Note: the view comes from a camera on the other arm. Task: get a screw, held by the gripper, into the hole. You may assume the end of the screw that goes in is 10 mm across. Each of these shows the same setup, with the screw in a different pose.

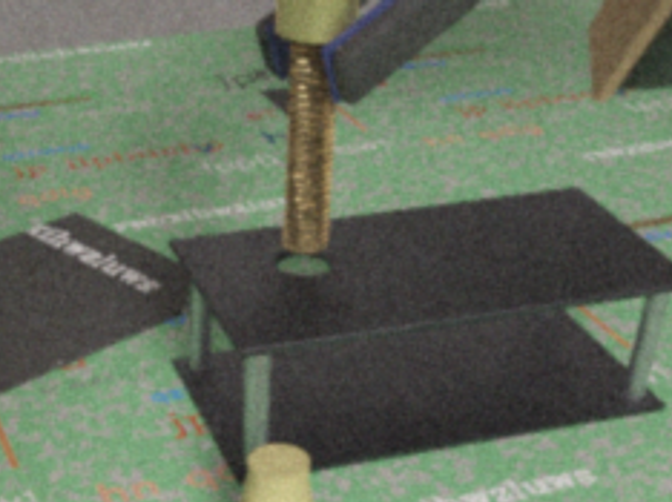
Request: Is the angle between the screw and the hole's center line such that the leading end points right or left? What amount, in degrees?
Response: 0 degrees
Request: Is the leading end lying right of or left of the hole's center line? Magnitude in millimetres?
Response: 0.0 mm
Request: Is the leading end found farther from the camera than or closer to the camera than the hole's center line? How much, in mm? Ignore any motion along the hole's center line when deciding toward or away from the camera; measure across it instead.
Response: 0.0 mm

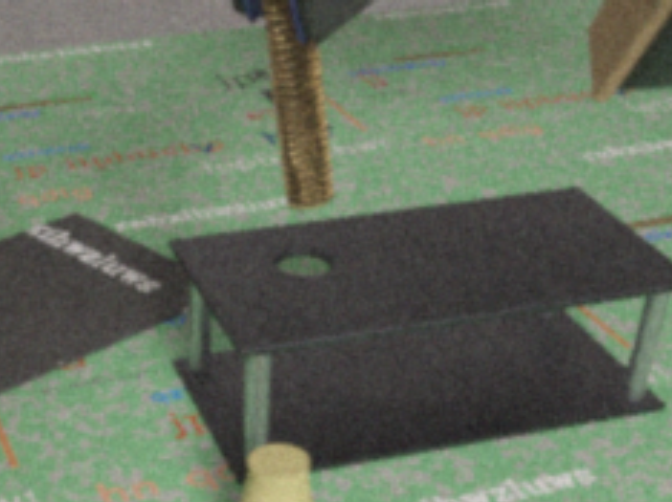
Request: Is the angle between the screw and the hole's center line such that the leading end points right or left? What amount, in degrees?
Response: Right, 9 degrees
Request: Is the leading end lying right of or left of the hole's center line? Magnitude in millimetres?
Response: Right, 0.6 mm
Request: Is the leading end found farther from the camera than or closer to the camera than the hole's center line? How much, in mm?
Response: Closer, 12.0 mm

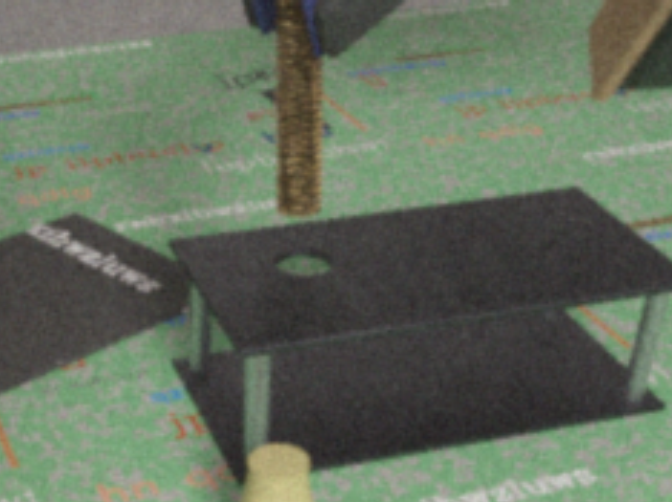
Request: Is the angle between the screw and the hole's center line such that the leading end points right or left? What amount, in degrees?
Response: Right, 2 degrees
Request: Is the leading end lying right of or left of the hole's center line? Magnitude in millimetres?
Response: Left, 1.7 mm
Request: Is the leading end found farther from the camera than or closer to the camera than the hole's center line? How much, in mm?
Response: Farther, 1.3 mm

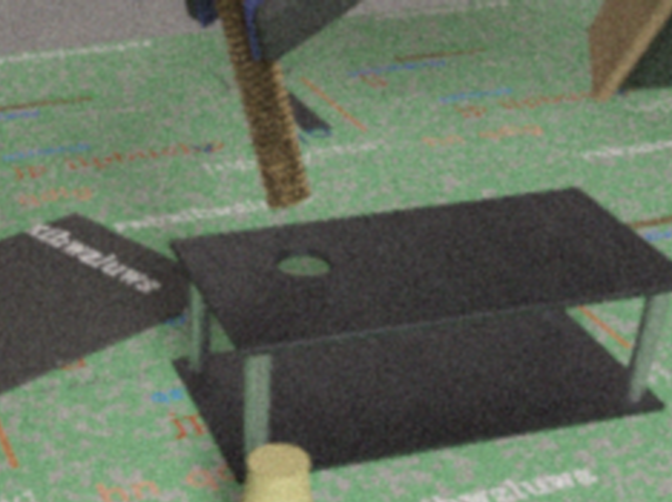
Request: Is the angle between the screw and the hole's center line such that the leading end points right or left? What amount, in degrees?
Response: Right, 17 degrees
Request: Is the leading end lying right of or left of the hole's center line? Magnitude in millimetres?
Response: Left, 3.7 mm
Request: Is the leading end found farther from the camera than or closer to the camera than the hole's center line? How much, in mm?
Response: Farther, 1.7 mm

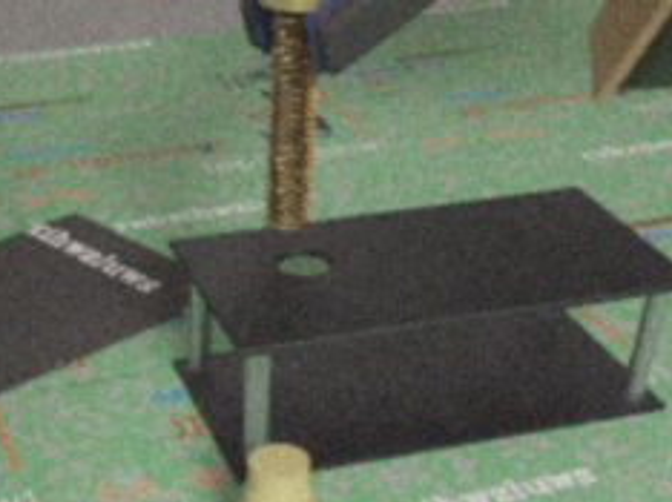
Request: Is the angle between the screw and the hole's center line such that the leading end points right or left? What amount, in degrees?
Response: Left, 1 degree
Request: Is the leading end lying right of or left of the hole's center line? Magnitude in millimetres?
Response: Left, 4.2 mm
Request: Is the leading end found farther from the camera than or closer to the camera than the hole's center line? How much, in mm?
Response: Farther, 1.9 mm

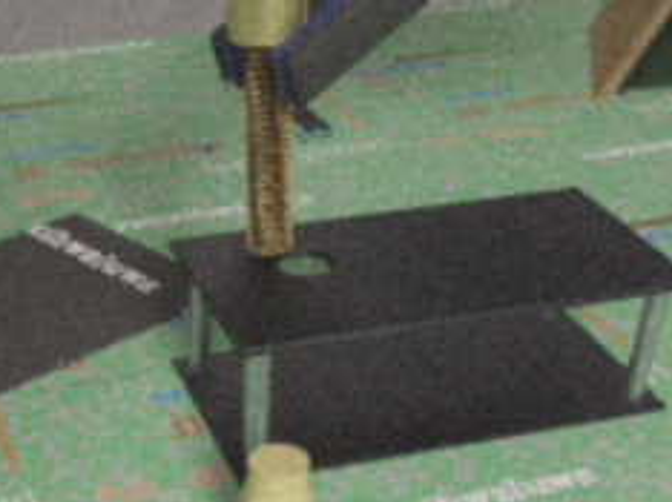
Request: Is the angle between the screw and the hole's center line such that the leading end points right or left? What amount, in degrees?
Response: Right, 3 degrees
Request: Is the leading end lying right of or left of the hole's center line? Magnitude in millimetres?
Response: Left, 7.5 mm
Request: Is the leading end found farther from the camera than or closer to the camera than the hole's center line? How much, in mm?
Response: Farther, 5.2 mm

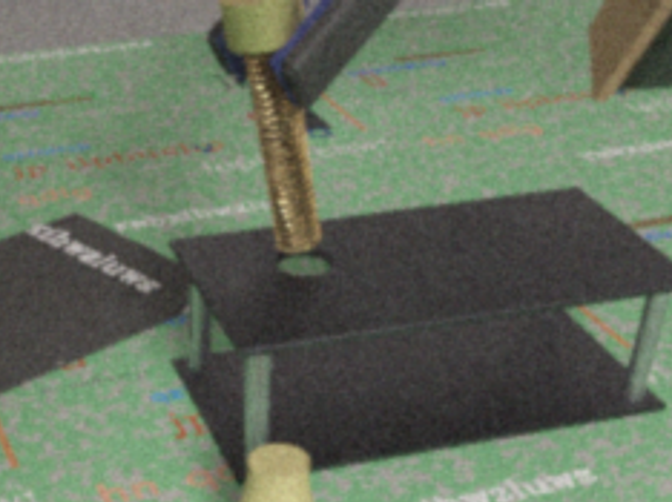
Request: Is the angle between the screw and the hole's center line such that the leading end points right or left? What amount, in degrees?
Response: Right, 11 degrees
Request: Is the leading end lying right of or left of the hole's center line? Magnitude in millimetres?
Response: Left, 1.3 mm
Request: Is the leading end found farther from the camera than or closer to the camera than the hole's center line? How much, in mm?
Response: Farther, 2.3 mm

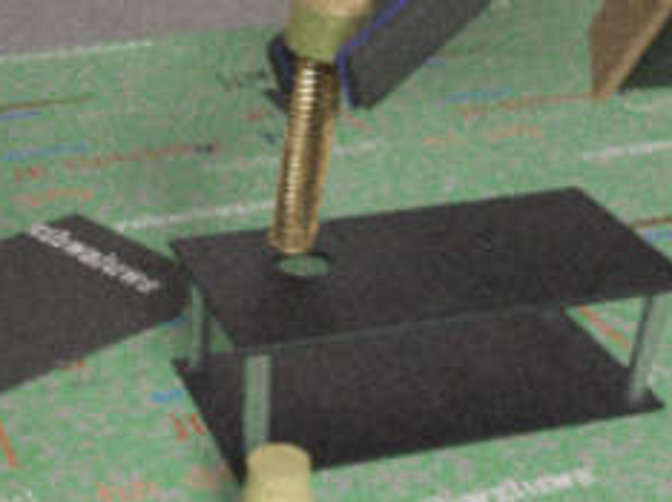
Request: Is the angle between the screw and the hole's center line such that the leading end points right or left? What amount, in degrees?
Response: Left, 7 degrees
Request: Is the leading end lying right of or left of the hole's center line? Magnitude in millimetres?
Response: Left, 3.0 mm
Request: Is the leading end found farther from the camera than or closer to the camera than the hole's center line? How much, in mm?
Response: Farther, 3.3 mm
